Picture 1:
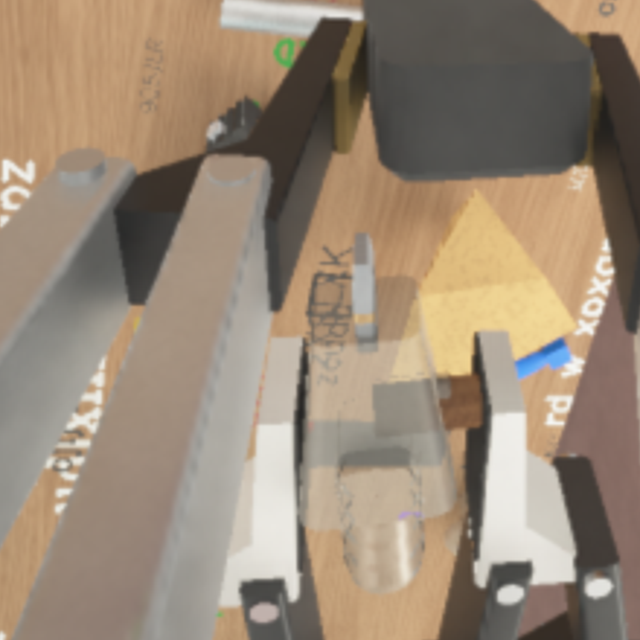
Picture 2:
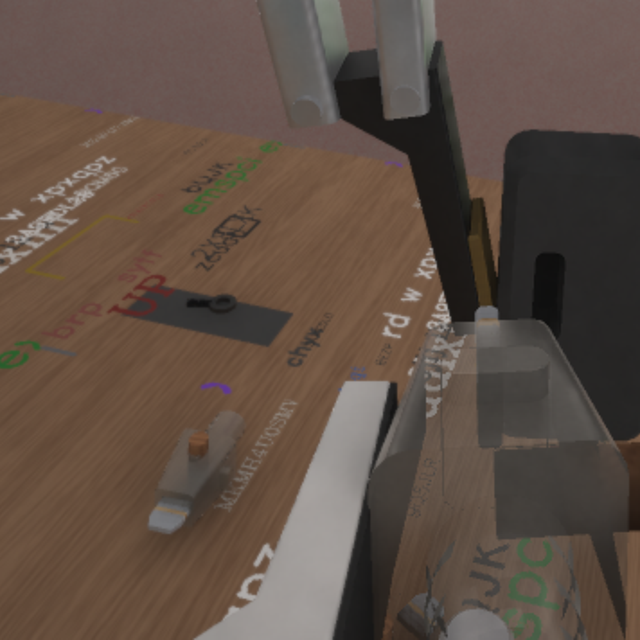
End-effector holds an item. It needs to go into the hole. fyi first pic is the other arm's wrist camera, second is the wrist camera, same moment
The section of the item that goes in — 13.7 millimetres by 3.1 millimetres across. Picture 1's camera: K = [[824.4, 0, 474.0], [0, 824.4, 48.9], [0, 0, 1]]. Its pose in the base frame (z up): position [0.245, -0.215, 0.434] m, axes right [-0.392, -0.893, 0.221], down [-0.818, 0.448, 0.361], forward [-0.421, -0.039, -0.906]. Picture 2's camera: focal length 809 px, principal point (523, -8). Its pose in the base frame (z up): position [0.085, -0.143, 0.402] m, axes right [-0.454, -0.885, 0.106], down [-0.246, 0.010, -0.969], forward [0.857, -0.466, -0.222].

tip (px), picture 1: (361, 248)
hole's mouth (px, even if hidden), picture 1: (425, 120)
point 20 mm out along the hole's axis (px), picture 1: (424, 239)
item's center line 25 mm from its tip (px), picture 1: (372, 387)
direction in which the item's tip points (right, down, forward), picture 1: [-0.03, -0.96, -0.29]
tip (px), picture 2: (486, 337)
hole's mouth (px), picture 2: (548, 297)
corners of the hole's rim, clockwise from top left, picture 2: (535, 251), (566, 253), (560, 341), (530, 340)
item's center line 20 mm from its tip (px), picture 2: (492, 433)
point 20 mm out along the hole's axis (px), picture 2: (555, 369)
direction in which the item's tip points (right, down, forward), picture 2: [-0.08, -0.14, 0.99]
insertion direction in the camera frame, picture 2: [-0.02, -0.14, 0.99]
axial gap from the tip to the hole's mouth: 18.8 mm
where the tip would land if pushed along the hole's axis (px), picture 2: (488, 273)
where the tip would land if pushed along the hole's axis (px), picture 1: (359, 132)
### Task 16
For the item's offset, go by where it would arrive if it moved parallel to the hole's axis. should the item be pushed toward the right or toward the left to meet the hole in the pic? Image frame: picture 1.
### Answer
toward the right
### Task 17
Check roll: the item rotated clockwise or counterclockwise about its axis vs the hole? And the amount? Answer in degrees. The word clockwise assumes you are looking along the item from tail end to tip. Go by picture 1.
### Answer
3° counterclockwise
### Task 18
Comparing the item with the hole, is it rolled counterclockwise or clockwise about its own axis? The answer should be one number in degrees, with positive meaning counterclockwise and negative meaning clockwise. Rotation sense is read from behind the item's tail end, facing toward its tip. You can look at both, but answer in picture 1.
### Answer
+3
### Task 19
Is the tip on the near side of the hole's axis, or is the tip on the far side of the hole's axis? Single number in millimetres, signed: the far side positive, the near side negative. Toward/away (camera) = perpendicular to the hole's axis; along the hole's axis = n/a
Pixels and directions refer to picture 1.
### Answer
-4.5
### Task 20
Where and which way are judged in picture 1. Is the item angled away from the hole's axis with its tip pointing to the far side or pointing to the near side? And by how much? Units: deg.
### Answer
0°
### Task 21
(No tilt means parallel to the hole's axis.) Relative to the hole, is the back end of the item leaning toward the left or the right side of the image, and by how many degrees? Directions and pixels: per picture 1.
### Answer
Toward the right side, 3 degrees
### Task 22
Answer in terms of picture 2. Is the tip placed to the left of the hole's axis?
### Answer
yes
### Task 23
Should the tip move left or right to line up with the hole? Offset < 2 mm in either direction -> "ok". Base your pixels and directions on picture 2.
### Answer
right
